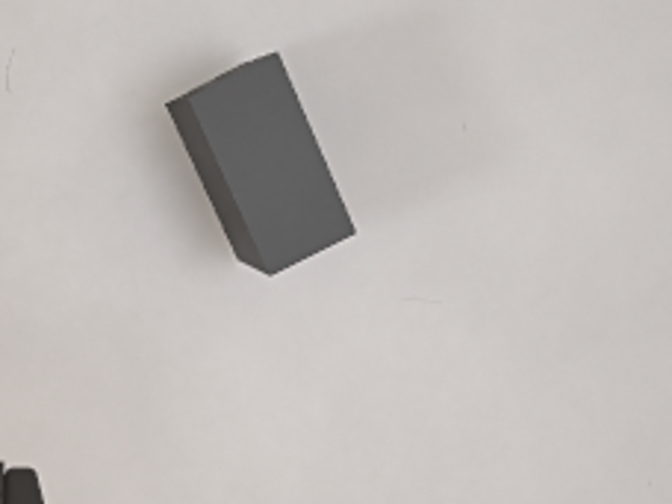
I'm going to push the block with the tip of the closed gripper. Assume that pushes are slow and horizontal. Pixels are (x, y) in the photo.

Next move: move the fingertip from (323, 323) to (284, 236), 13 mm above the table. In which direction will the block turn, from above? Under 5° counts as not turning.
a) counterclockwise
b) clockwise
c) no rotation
c
